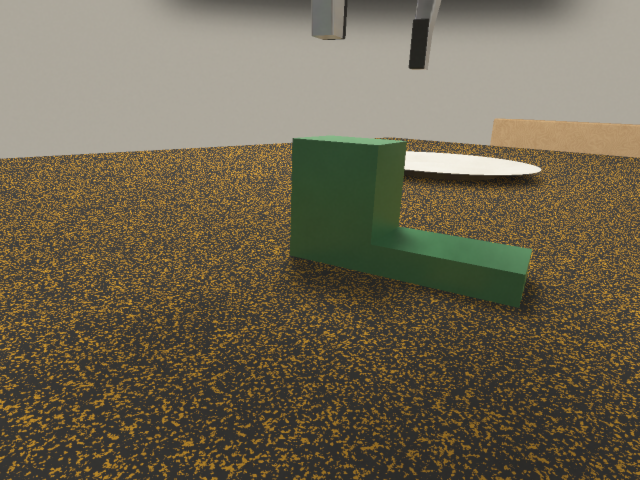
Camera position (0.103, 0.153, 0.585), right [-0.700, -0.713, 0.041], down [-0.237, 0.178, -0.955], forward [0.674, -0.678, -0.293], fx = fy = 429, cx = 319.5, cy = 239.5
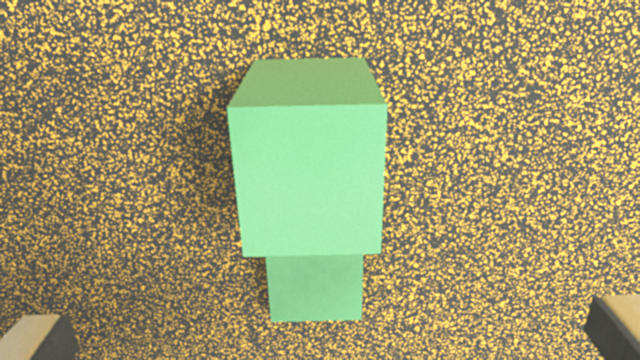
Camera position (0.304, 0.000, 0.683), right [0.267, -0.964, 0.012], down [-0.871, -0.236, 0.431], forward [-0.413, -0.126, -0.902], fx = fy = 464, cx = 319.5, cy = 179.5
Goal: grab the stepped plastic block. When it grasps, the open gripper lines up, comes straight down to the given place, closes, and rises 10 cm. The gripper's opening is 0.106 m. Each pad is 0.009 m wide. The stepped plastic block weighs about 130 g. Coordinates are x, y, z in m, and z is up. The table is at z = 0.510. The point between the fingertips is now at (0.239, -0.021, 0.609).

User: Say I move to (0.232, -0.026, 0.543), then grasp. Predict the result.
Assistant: It's held firmly, and lifts cleanly.

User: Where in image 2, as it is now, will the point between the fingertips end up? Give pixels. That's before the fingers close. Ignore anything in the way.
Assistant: (332, 203)

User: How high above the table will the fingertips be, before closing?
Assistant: 0.033 m
